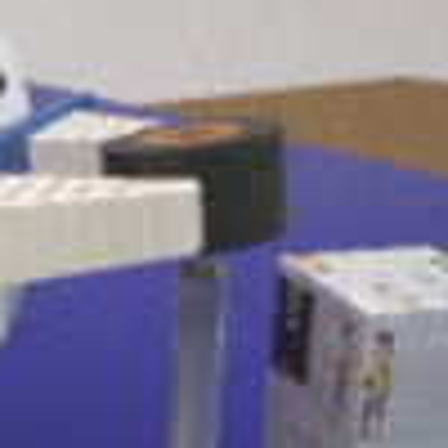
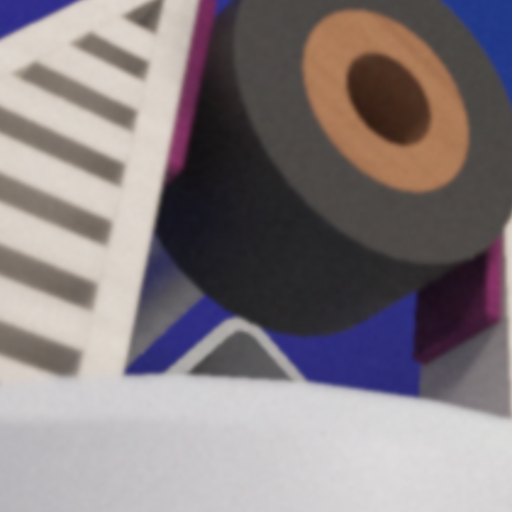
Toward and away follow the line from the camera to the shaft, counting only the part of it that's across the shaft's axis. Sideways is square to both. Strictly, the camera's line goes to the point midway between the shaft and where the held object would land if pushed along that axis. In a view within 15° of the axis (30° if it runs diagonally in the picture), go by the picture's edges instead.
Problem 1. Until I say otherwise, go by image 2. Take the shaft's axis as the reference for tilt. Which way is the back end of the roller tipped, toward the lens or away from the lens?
Toward the lens
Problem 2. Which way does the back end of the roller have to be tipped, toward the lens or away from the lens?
Away from the lens
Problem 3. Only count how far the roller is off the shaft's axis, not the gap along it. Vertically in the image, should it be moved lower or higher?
Higher
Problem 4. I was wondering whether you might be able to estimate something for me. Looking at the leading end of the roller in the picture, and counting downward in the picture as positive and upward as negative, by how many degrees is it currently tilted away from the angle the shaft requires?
-4°
